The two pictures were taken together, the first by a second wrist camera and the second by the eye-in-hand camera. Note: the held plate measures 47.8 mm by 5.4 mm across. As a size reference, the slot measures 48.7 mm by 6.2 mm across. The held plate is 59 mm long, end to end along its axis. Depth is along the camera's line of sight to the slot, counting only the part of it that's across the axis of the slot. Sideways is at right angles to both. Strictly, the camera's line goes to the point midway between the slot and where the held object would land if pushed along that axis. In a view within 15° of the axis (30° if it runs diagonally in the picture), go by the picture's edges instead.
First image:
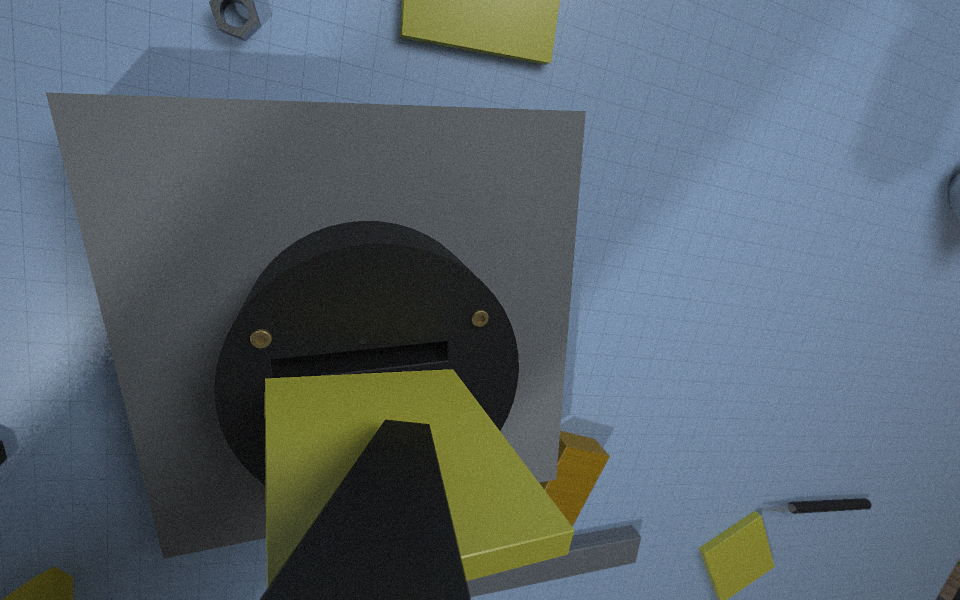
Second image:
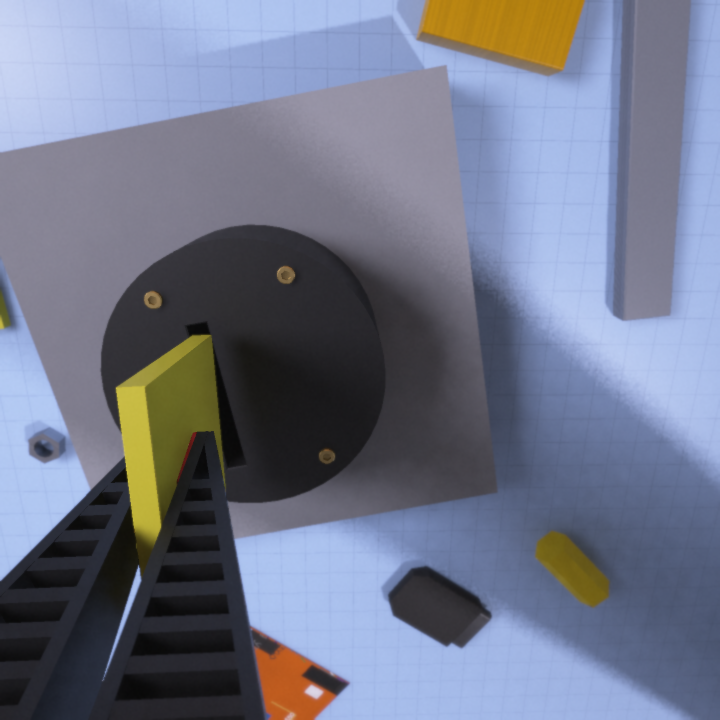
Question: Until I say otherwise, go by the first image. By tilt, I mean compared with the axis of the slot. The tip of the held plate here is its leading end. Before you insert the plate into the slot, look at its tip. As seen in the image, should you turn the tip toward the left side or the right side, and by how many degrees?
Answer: The right side, 7 degrees
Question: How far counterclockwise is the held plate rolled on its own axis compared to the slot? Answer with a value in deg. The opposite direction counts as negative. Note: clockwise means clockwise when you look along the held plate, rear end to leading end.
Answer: -8
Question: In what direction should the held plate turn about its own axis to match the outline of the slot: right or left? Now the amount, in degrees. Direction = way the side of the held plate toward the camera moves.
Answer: Left, 8°
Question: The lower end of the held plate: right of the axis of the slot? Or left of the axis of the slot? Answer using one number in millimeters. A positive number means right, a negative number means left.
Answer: -0.3
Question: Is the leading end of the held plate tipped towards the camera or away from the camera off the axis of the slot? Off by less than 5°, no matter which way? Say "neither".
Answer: neither
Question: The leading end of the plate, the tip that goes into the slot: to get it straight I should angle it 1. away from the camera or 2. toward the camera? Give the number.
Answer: 1
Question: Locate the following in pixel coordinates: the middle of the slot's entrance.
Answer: (364, 360)
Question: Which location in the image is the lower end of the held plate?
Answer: (365, 382)
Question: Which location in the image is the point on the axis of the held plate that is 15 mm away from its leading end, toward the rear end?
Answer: (378, 413)
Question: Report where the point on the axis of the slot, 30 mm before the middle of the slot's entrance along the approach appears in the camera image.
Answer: (372, 418)
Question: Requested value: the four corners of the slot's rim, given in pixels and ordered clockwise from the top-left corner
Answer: (270, 360), (447, 341), (447, 360), (273, 381)
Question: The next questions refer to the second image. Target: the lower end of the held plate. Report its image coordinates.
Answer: (209, 416)
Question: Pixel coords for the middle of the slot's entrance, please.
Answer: (217, 398)
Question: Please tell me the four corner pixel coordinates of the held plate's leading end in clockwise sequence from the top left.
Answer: (192, 335), (211, 334), (226, 492), (208, 493)
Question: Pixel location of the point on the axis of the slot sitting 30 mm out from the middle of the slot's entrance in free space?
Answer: (195, 443)
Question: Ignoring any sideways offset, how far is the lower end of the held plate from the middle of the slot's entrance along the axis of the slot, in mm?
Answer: 12.5 mm
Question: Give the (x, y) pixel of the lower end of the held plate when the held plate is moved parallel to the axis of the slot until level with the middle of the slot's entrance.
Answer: (218, 399)
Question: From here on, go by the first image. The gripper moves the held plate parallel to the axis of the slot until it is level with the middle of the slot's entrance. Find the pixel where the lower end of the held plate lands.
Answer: (363, 361)
